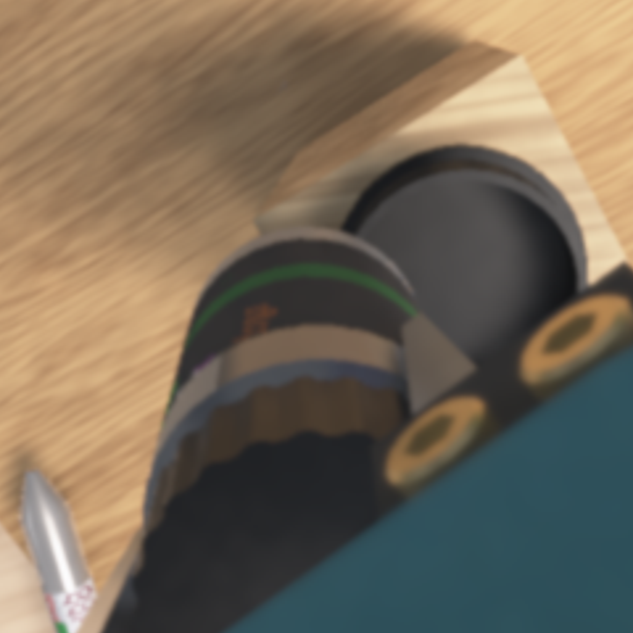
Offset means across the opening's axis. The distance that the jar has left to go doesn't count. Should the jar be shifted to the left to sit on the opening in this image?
No

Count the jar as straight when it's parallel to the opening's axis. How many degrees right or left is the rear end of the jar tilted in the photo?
6° right.

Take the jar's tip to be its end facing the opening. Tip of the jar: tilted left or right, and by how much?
Left by 6°

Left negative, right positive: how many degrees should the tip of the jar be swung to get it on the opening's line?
6°

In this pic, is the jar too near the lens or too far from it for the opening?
Too far
